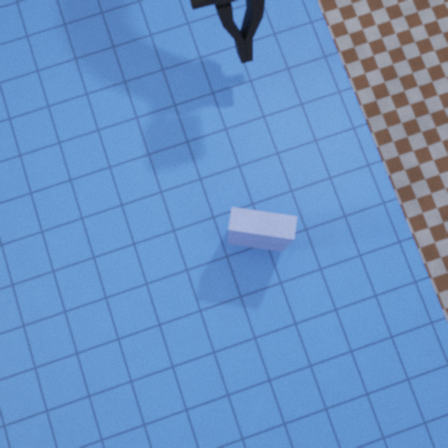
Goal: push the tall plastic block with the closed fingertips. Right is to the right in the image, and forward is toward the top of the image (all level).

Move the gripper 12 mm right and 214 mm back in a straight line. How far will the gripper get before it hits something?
About 159 mm
